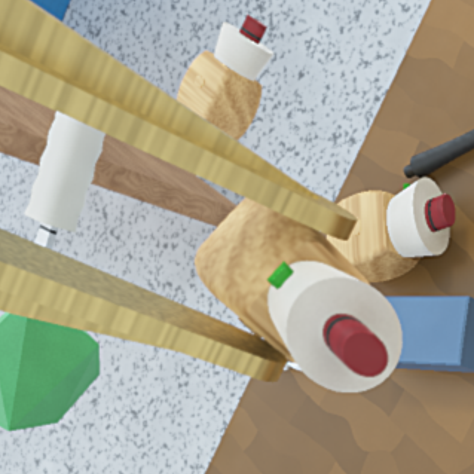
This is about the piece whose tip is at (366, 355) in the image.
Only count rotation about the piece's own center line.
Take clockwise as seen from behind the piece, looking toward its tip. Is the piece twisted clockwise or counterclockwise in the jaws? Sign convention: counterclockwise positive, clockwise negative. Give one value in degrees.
20
